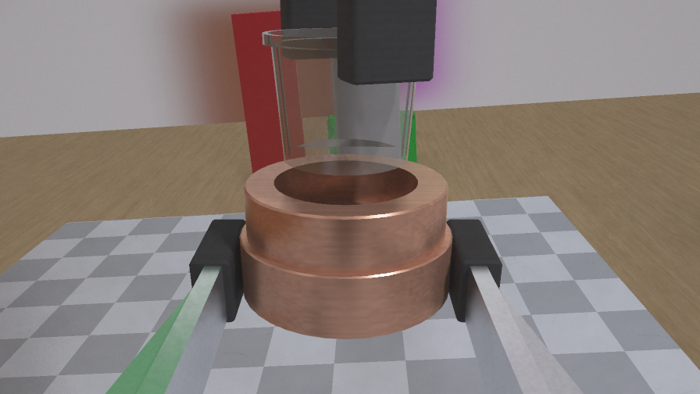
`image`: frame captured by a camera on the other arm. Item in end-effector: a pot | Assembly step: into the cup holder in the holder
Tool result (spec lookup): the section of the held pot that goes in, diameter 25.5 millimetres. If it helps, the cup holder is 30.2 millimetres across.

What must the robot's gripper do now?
It's lined up and straight, so push it straight in.
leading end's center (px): (345,157)
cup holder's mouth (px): (346,180)
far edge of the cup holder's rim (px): (345,160)
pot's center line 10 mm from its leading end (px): (345,109)
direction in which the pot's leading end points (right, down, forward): [0.00, 0.94, 0.33]
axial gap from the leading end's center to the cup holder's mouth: 5.0 mm
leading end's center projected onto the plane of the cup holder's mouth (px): (346,180)
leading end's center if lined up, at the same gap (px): (345,157)
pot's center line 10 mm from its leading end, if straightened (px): (345,109)
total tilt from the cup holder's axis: 0 degrees
